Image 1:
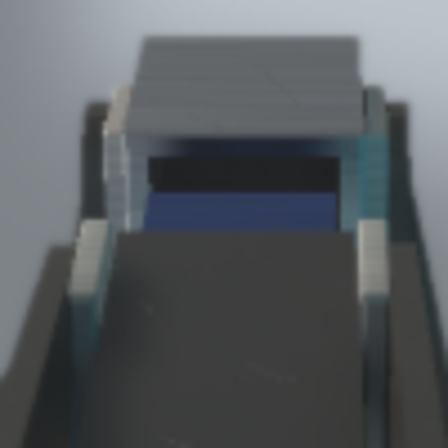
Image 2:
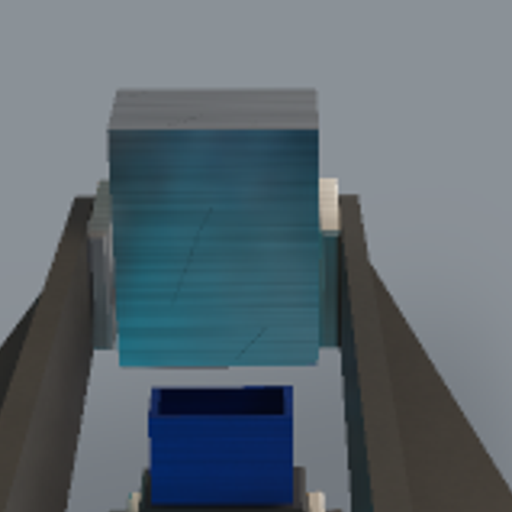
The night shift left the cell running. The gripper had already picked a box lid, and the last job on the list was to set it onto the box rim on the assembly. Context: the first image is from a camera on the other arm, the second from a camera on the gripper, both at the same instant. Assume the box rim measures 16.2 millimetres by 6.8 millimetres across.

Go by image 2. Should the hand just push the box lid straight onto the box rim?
Yes. It's lined up and straight, so slide it straight on.
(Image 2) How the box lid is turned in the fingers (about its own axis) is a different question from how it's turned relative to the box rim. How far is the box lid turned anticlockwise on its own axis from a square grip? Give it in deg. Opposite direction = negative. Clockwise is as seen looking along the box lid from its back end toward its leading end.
0
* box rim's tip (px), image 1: [242, 229]
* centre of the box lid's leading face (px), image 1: [244, 196]
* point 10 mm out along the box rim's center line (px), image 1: [245, 186]
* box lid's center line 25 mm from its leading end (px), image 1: [251, 101]
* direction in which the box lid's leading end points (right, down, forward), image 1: [0.00, 0.40, -0.91]
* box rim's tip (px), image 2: [221, 401]
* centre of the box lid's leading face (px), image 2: [220, 341]
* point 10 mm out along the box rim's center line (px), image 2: [219, 322]
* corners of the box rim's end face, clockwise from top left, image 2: [151, 387], [292, 386], [293, 416], [148, 417]
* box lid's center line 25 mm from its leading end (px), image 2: [215, 130]
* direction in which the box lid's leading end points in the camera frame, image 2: [0.01, 0.91, 0.42]
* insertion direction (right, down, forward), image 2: [0.01, 0.91, 0.42]
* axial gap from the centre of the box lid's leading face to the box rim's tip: 7.6 mm
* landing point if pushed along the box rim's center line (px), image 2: [221, 401]
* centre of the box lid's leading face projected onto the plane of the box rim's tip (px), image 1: [242, 229]
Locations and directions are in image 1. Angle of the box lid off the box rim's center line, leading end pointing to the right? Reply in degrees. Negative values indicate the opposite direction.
0
